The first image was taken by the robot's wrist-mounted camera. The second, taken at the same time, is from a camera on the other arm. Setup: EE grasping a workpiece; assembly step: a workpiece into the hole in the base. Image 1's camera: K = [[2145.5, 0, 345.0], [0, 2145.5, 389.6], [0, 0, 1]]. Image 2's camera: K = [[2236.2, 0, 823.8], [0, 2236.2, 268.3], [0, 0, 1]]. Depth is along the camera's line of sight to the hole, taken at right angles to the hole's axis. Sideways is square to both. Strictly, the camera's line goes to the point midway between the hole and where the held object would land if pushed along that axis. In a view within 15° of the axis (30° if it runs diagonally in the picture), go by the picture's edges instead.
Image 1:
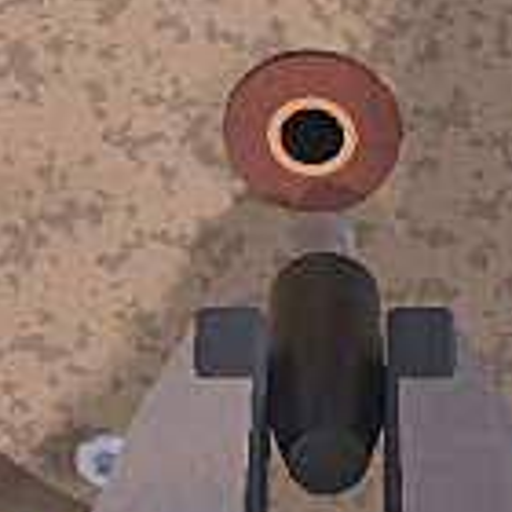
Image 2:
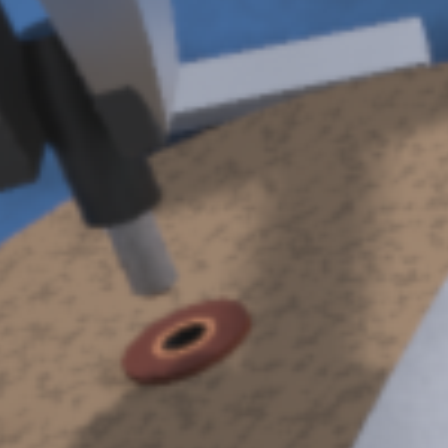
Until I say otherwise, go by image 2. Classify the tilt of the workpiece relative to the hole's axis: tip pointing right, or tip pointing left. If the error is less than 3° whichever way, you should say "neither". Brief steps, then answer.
Tip at x=157, y=289
30 mm back along its center line: x=59, y=58
If it were straight, that would be at x=41, y=67
The difference has a component of 19.9 px right
At about 9.43 px/mm, that's 19.9 / 9.43 = 2.1 mm
Its tail end leans asin(2.1 / 30) = 4° that way, so its tip points left
Answer: left
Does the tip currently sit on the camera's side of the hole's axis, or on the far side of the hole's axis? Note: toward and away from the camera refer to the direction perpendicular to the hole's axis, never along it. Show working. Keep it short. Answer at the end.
Image 2: tip at x=157, y=289, hole at x=184, y=337
Image 1: tip at x=322, y=235, hole at x=311, y=136
Let g be the gap along the axis, d the offset away from image 2's camera, and s the offset to the right in image 2
s ≈ -0.2 mm
In image 2 it looks 6.4 mm out along the axis: 0.9 g + 0.44 d = 6.4
In image 1 it looks 8.3 mm out along the axis: 0.49 g - 0.78 d - 0.39 s = 8.3
Solving: g = 9.4 mm, d = -4.6 mm
Answer: camera's side
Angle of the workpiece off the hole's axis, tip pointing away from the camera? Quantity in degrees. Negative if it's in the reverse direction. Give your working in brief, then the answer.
Tip at x=157, y=289
30 mm back along its center line: x=59, y=58
If it were straight, that would be at x=41, y=67
The difference has a component of 1.1 px away from the camera
At about 2.96 px/mm, that's 1.1 / 2.96 = 0.4 mm
Its tail end leans asin(0.4 / 30) = 1° that way, so its tip points towards the camera
Answer: -1
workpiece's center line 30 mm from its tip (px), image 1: x=326, y=432
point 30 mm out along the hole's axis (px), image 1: x=290, y=324
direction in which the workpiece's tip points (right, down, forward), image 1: [-0.02, -0.55, 0.83]
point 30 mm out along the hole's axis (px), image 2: x=74, y=125
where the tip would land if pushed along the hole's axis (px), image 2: x=191, y=353
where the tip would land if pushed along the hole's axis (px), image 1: x=328, y=180
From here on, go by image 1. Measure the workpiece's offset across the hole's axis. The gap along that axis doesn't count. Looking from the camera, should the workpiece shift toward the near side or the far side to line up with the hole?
Near side
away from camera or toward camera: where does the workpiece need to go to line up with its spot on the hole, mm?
toward camera, 4.4 mm
